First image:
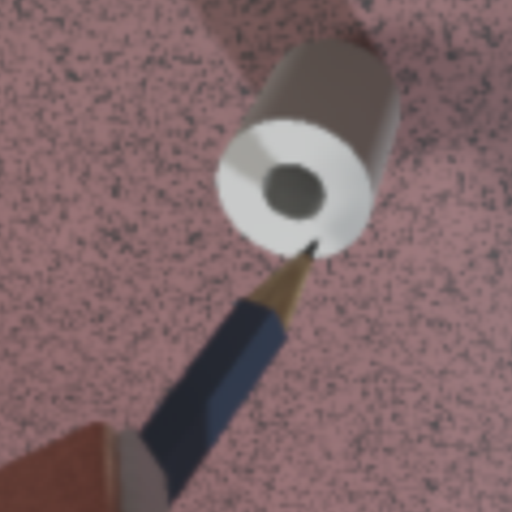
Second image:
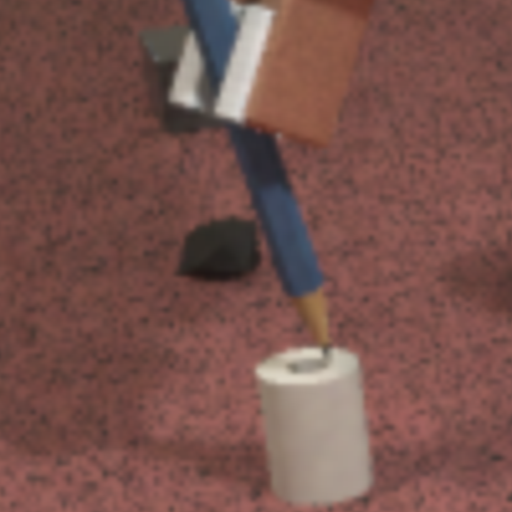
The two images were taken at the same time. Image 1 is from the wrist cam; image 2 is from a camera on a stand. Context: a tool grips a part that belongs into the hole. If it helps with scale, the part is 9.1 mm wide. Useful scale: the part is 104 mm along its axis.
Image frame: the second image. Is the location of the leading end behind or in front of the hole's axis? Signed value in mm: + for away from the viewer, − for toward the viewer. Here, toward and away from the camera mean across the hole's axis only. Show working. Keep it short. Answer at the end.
The second image: leading end at (329, 360), hole at (308, 365)
The first image: leading end at (317, 240), hole at (293, 192)
Let g be the gap along the axis, d the offset away from the second image's camera, and s the offset to the right in the second image
s ≈ 4.8 mm
In the second image it looks 0.7 mm out along the axis: 0.94 g + 0.35 d = 0.7
In the first image it looks 4.8 mm out along the axis: 0.56 g - 0.8 d - 0.2 s = 4.8
Solving: g = 2.7 mm, d = -5.3 mm
Final answer: -5.3
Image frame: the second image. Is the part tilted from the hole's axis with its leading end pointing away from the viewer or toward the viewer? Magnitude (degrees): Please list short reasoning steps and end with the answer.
If it were straight, the part would be seen about 70° from end-on
It's seen about 63° from end-on
Its tail end leans 70 - 63 = 7° toward the viewer, so its leading end points away from the viewer
Final answer: Away, 7°
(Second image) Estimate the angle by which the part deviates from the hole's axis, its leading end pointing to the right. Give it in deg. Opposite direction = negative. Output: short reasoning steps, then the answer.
Leading end at (329, 360)
50 mm back along its center line: (259, 159)
If it were straight, that would be at (303, 142)
The difference has a component of 45.2 px to the left
At about 4.84 px/mm, that's 45.2 / 4.84 = 9.3 mm
Its tail end leans asin(9.3 / 50) = 11° that way, so its leading end points to the right
Final answer: 11
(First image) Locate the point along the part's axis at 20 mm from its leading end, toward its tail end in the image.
(253, 331)
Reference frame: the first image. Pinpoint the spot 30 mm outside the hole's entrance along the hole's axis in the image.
(233, 322)
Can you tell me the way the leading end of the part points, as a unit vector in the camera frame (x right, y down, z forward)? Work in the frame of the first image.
[0.56, -0.63, 0.54]
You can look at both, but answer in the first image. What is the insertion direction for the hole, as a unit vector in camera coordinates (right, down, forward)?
[0.40, -0.60, 0.69]
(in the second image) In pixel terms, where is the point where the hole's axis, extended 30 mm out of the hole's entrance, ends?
(292, 238)
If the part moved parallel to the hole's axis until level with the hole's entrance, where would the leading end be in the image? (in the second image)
(330, 371)
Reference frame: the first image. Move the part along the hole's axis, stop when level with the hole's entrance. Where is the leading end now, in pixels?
(321, 230)
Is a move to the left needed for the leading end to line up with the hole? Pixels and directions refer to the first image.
Yes
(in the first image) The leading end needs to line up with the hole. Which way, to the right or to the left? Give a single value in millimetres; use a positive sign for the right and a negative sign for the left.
-5.7
